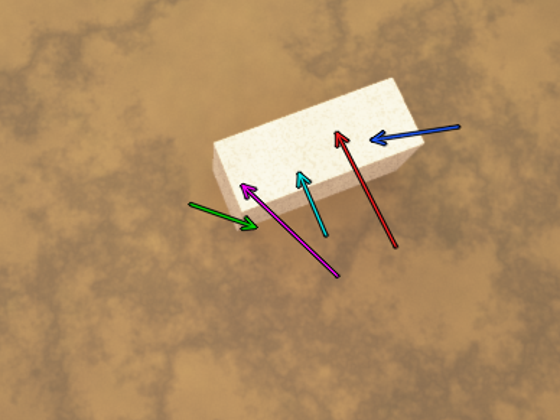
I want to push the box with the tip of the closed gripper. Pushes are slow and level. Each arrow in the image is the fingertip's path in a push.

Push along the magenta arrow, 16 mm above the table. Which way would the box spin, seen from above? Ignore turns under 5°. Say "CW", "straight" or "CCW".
CW
